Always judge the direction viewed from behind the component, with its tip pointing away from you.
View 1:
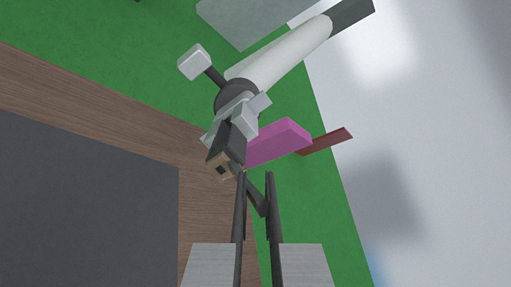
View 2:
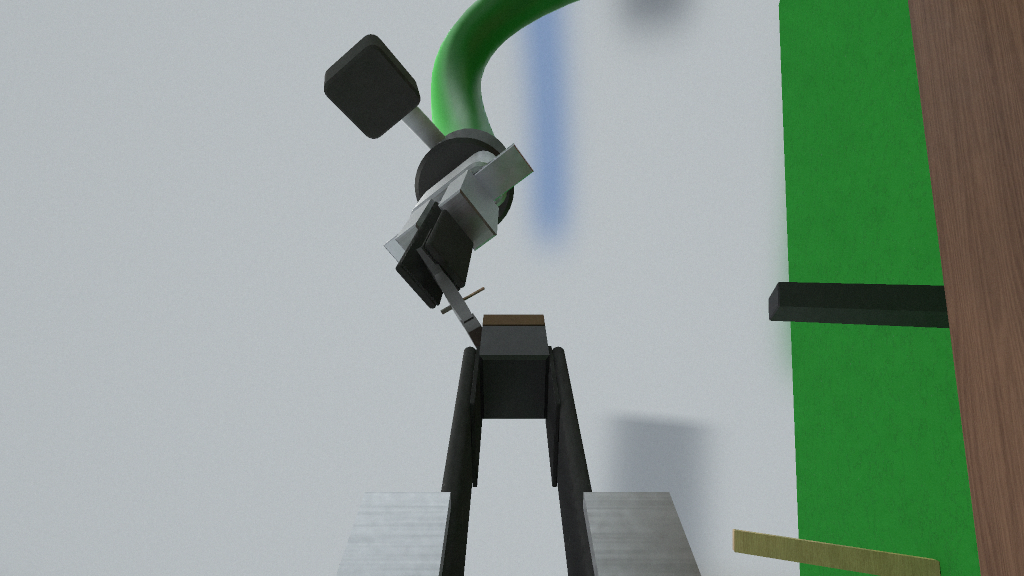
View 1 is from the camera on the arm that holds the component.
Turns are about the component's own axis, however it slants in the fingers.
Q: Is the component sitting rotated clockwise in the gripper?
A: No
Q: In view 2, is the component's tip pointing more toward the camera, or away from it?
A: Toward
